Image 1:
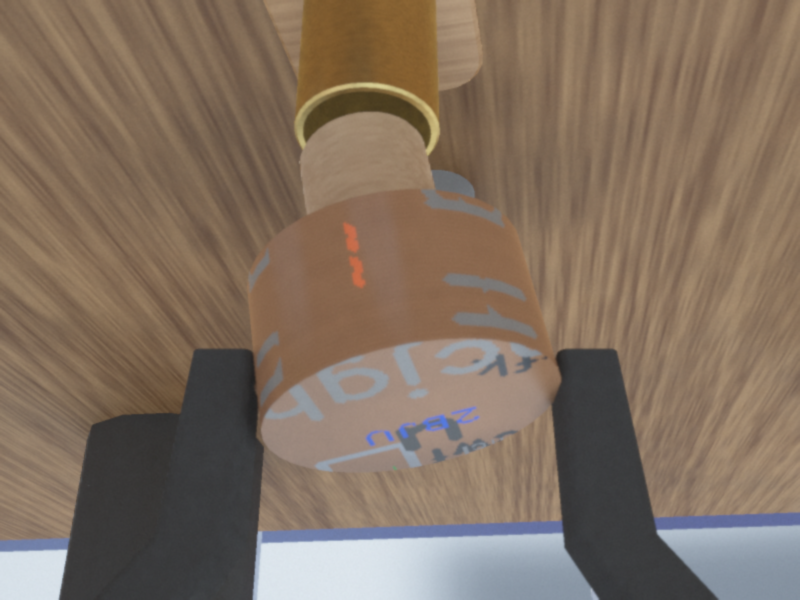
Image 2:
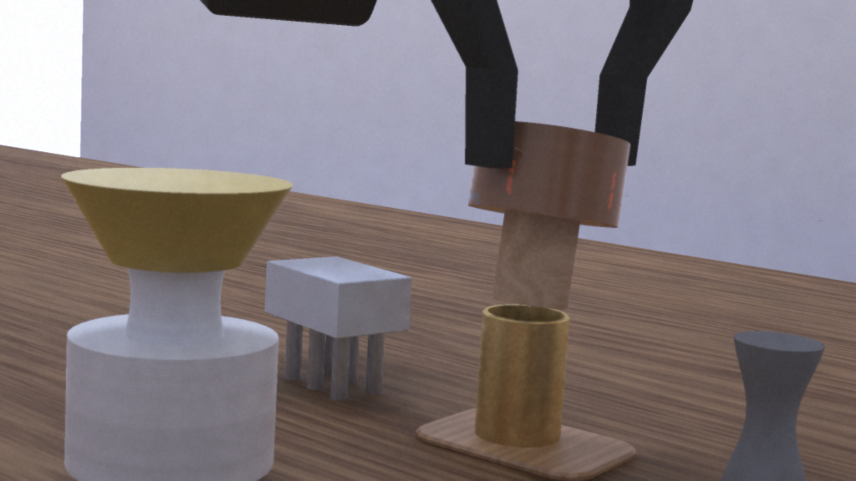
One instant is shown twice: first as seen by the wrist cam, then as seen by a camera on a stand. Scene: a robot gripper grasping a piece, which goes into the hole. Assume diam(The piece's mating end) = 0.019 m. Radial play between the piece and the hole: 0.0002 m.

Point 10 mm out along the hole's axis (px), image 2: [529, 273]
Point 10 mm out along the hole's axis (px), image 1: [365, 189]
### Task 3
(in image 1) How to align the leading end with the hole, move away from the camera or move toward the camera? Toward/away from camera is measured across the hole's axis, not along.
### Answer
Toward
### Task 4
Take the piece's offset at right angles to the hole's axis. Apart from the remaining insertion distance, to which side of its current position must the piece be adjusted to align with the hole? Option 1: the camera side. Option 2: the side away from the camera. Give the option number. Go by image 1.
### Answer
1
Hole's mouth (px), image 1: [367, 135]
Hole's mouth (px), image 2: [526, 312]
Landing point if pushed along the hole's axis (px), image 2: [528, 314]
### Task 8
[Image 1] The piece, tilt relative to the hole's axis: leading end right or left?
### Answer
Left
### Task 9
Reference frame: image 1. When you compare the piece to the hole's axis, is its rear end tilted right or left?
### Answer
Right
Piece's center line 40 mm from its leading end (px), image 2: [552, 146]
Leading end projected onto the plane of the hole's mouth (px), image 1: [362, 141]
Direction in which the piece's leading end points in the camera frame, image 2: [-0.15, 0.99, -0.01]
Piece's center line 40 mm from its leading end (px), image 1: [408, 392]
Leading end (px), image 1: [361, 154]
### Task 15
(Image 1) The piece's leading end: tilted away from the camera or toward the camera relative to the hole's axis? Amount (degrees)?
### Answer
Away, 4 deg
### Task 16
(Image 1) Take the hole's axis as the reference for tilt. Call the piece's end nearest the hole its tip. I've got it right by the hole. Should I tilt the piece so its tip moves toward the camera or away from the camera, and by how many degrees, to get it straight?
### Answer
Tip toward the camera, 4°
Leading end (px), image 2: [529, 304]
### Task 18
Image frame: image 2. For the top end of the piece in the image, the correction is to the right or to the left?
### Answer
left
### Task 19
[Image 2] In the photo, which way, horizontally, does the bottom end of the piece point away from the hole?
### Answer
Left
